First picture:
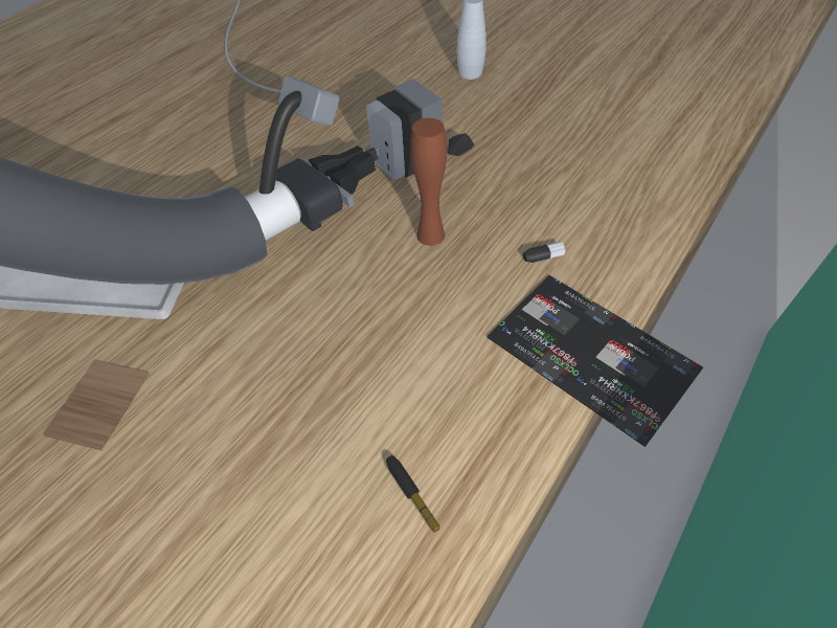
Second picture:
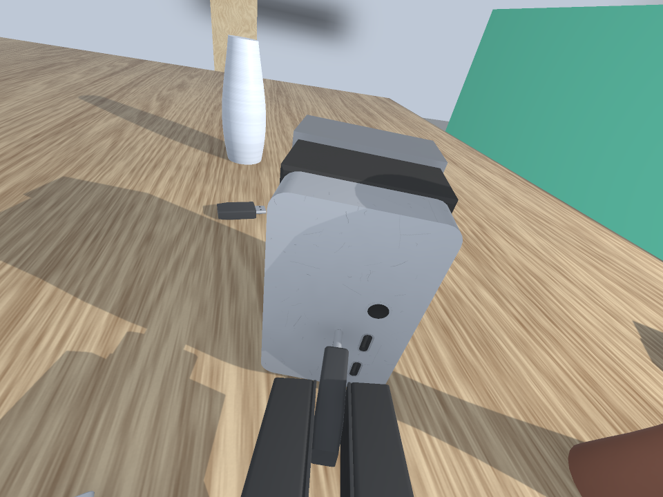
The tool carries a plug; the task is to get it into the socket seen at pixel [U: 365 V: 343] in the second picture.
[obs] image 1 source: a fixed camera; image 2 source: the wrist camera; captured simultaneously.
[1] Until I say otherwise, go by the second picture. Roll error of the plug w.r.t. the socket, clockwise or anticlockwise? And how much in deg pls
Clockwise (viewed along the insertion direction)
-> 5° anticlockwise
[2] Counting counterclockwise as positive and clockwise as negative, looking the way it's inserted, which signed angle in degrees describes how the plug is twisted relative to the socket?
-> 5°
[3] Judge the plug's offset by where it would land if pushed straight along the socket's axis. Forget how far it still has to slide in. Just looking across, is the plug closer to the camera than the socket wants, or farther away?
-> closer
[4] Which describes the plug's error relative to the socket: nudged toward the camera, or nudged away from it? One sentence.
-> It's nudged toward the camera.
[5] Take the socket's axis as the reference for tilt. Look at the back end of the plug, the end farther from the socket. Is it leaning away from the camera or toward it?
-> Away
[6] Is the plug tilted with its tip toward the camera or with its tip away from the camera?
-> It's tilted 4° with its tip toward the camera.
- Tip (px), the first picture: (381, 150)
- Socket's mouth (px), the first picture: (387, 155)
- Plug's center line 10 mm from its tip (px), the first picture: (373, 154)
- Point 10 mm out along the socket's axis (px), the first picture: (379, 159)
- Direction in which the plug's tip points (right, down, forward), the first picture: [0.80, -0.53, 0.27]
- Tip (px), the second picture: (337, 336)
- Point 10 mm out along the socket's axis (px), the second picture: (365, 373)
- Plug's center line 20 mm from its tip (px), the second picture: (329, 407)
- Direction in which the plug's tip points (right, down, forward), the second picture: [0.12, -0.64, 0.76]
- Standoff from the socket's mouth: 0.16 cm
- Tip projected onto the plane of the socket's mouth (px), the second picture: (338, 332)
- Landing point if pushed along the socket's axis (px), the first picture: (382, 149)
